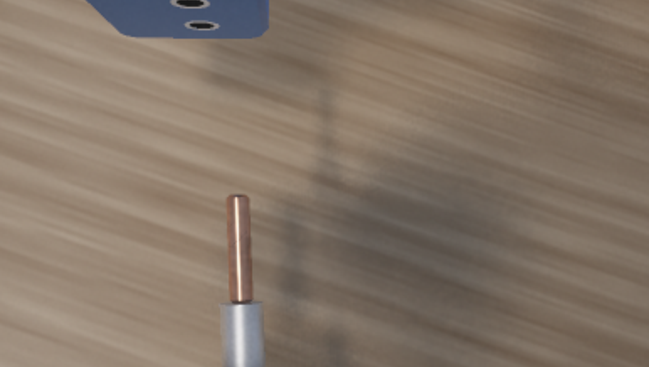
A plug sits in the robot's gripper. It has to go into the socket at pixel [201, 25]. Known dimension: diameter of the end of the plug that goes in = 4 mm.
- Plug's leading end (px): (237, 194)
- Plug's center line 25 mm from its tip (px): (243, 346)
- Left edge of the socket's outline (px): (189, 25)
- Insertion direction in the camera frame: [0.02, -1.00, 0.08]
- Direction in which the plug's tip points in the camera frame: [-0.04, -0.99, 0.15]
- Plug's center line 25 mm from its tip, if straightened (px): (234, 344)
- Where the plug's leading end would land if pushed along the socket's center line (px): (240, 29)
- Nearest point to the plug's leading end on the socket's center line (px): (197, 194)
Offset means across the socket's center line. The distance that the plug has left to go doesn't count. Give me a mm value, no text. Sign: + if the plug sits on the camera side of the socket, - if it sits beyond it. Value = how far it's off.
-2.1
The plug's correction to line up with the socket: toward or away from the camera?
Toward
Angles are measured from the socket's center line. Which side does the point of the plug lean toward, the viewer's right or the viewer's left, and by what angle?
The viewer's left, 3°
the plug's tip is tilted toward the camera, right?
no
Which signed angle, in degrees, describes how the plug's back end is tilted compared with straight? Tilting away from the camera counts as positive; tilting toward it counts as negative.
-4°
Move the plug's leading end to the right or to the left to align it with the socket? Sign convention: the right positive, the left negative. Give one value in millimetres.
-6.7
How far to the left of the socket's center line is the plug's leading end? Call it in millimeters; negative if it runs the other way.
-6.7
